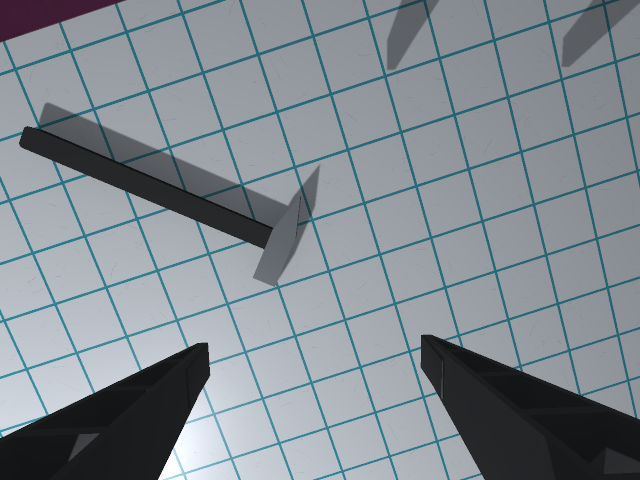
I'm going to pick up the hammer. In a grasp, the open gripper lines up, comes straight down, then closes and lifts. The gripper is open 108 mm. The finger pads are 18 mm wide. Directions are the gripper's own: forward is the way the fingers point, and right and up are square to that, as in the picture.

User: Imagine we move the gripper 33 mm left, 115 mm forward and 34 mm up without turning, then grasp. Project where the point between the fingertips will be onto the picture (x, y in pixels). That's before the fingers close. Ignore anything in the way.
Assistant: (274, 254)

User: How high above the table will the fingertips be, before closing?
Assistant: 14 mm

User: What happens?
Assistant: It's held firmly, and lifts cleanly.
